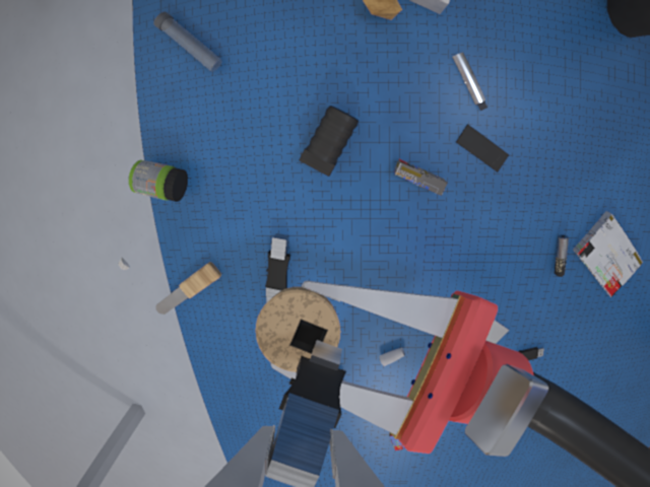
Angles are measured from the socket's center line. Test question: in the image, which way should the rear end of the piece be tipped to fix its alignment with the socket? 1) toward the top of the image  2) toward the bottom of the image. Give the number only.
1
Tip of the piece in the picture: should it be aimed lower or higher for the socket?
lower
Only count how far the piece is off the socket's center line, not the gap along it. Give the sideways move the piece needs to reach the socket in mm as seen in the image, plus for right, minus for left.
-10 mm
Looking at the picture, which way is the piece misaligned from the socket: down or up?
Down
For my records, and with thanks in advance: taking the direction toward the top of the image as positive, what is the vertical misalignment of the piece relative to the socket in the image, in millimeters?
-9 mm
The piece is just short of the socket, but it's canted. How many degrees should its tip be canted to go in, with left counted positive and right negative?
+7°
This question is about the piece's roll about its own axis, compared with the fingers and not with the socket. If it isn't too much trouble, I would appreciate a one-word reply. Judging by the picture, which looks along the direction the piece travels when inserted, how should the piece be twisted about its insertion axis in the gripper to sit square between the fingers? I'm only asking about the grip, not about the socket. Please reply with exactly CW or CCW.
CCW
